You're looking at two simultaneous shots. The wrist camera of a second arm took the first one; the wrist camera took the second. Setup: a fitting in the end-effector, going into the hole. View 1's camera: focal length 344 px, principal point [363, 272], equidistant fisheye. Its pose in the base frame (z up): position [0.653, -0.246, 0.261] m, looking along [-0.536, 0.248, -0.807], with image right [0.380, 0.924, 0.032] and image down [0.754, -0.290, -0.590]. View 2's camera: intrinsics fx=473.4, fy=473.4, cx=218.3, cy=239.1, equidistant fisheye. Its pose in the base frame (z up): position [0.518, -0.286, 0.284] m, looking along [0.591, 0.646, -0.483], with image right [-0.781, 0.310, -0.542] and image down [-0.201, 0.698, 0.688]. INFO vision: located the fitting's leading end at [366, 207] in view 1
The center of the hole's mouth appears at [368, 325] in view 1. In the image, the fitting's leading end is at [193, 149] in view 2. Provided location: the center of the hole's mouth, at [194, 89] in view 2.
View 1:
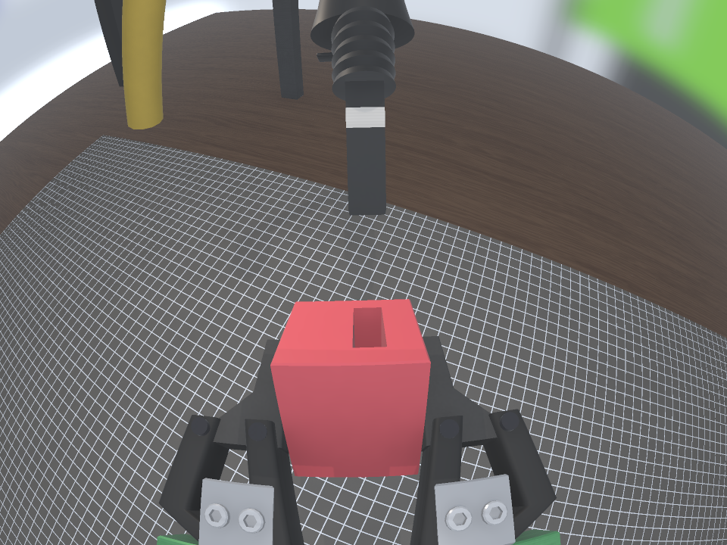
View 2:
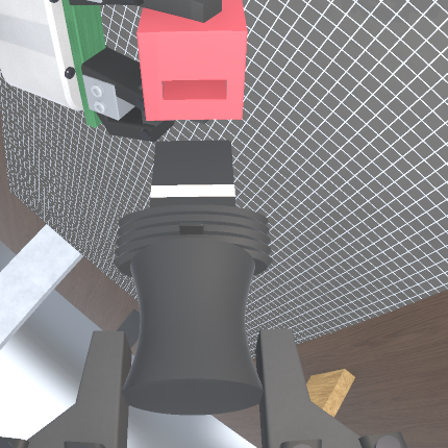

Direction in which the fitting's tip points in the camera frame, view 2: [-0.03, -0.79, 0.61]
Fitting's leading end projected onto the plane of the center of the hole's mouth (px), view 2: [194, 89]
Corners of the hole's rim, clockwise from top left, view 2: [161, 80], [227, 79], [226, 99], [162, 100]
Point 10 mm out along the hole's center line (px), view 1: [367, 287]
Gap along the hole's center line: 28.8 mm
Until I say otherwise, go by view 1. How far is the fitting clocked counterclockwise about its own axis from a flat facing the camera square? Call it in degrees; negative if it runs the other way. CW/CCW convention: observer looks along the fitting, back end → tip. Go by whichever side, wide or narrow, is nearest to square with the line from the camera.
1.1
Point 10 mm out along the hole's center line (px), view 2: [194, 108]
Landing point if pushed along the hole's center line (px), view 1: [368, 325]
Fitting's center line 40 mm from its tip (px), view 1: [362, 29]
